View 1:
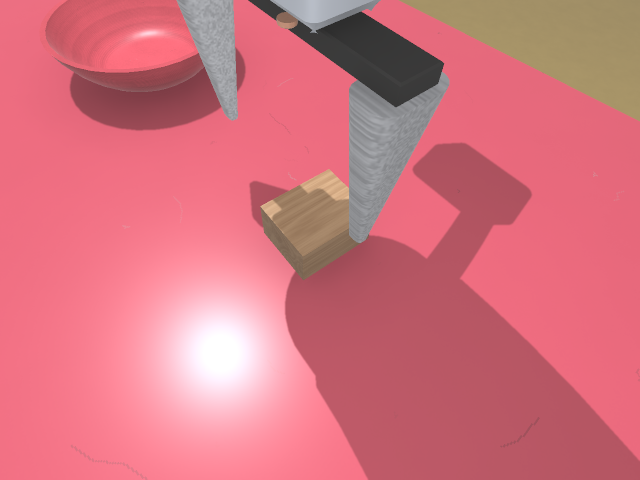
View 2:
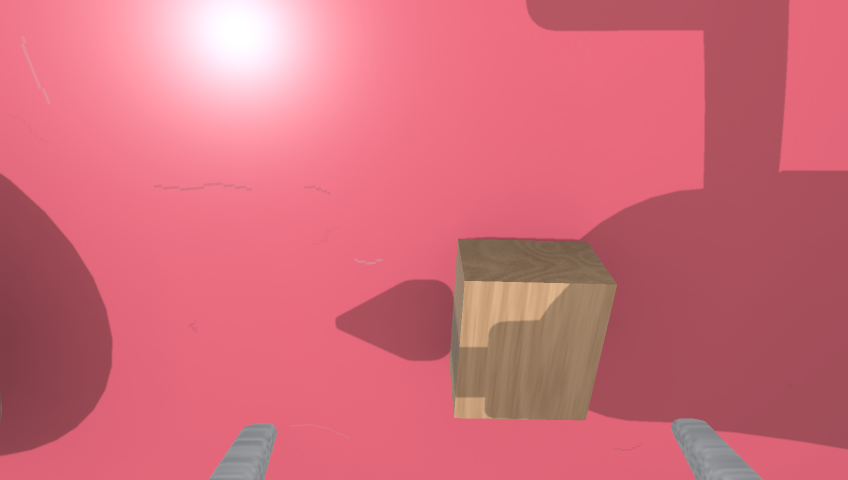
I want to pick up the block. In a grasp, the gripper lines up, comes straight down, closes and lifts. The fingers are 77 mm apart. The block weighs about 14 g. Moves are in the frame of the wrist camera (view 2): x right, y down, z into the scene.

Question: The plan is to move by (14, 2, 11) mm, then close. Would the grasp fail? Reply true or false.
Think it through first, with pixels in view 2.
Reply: Open fingertips: (358, 420) and (713, 416)
Their height above the table: 27 mm
Way in: clear.
Between the pads: nothing. They close 7 mm short of it.
Answer: true

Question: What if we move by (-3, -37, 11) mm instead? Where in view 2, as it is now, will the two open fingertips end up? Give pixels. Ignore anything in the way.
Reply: (275, 240) and (631, 236)

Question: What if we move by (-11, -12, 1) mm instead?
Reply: (223, 367) and (615, 363)

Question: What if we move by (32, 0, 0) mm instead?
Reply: (442, 430) and (837, 425)
